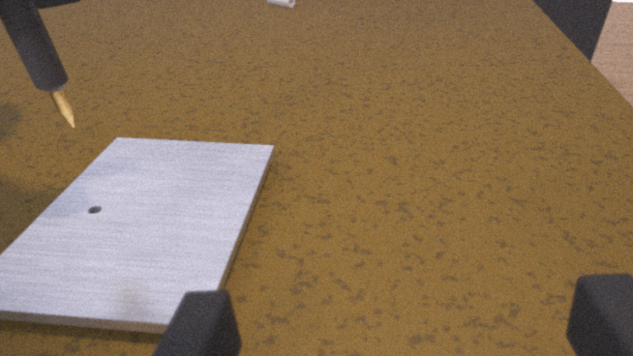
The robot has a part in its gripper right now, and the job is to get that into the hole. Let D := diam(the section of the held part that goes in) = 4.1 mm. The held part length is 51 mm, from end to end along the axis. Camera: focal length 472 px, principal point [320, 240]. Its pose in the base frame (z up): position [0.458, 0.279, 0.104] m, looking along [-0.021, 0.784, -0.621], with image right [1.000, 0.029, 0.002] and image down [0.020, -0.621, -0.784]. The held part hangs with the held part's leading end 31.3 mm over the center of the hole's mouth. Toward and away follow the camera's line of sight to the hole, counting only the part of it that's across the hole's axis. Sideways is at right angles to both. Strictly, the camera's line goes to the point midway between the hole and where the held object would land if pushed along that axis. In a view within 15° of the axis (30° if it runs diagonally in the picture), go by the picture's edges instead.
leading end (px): [73, 127]
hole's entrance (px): [94, 209]
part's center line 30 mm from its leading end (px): [26, 29]
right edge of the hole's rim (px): [102, 207]
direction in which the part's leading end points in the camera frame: [0.03, 0.69, 0.73]
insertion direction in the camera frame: [0.00, 0.78, 0.62]
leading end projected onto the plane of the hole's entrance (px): [102, 210]
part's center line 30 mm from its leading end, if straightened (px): [37, 23]

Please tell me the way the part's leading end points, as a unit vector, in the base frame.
[0.03, 0.15, -0.99]

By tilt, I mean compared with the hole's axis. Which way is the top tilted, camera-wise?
Toward the camera.

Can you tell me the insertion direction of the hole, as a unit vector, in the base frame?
[0.00, 0.00, -1.00]

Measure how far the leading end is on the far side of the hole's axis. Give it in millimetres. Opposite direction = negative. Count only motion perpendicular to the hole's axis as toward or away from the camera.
-1.8

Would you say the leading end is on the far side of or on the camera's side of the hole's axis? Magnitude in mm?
camera's side, 1.8 mm

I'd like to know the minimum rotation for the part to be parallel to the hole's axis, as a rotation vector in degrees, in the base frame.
[-8, 2, 0]

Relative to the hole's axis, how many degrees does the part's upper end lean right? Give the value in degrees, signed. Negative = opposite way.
-6

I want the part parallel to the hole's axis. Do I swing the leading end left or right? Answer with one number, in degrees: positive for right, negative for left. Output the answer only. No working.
-6
